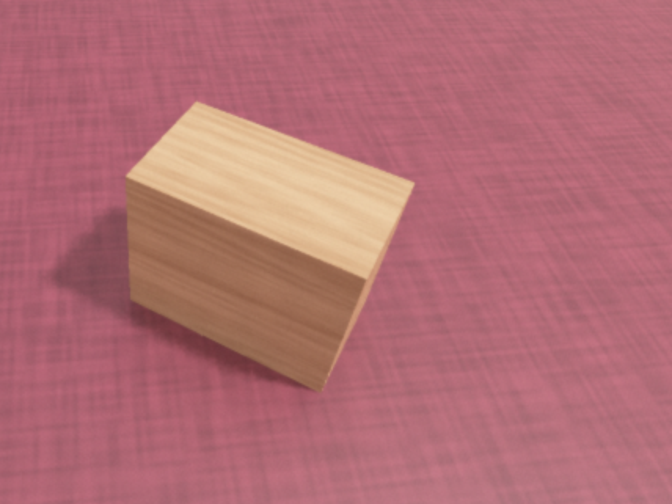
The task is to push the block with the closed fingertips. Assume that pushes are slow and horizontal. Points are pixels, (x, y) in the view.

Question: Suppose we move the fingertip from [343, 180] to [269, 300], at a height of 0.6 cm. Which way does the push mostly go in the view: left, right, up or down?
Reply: down

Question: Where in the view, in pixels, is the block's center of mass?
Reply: [258, 247]

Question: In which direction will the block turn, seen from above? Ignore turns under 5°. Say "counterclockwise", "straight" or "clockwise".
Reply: clockwise
